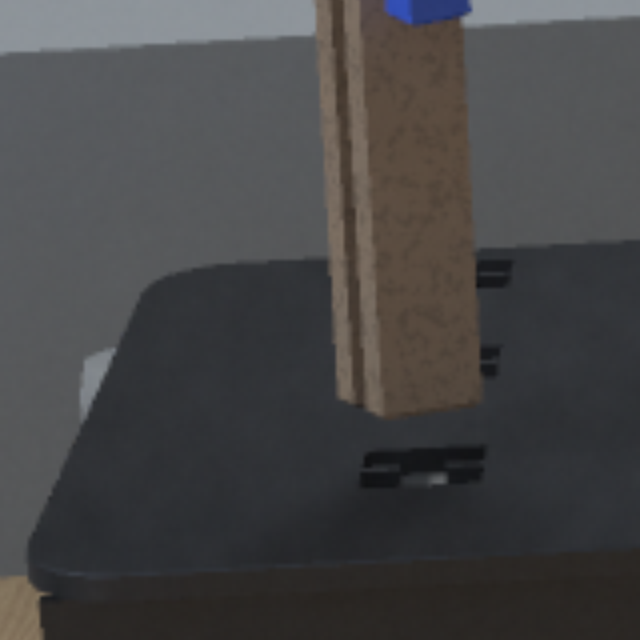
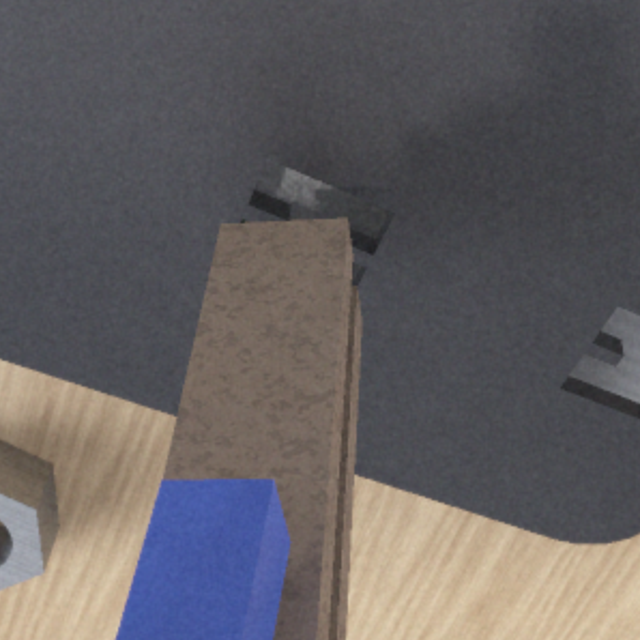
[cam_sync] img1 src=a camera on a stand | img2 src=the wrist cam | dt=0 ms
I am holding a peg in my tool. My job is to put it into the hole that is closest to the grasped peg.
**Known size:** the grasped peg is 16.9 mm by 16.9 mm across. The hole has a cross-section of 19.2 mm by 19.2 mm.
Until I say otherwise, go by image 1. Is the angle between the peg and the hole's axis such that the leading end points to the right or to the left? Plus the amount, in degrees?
Left, 1°
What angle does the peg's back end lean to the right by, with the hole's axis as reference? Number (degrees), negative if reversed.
1
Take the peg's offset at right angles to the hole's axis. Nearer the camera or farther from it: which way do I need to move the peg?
Nearer the camera.
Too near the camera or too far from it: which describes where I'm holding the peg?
Too far from it.
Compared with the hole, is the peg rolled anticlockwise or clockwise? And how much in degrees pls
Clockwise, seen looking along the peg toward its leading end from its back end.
Anticlockwise, 28°
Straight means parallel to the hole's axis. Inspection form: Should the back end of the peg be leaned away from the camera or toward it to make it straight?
The back end should be leaned 4° toward the camera.
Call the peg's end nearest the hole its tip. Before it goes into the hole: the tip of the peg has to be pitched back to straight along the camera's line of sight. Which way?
Away from the lens
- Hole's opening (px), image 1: [422, 466]
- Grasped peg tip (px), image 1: [410, 405]
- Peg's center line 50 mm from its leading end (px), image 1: [392, 86]
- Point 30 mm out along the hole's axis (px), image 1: [408, 281]
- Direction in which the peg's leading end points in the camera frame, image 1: [0.04, 0.98, 0.21]
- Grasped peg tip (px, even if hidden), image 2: [294, 270]
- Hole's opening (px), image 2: [309, 237]
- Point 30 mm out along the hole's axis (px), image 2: [284, 370]
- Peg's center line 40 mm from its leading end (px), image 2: [270, 457]
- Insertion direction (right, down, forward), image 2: [-0.06, -0.71, 0.70]
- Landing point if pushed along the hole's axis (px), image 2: [302, 230]
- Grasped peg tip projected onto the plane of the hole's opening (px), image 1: [415, 465]
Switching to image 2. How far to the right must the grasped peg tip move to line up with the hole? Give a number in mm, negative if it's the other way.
1
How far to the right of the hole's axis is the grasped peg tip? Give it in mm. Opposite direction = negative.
-1
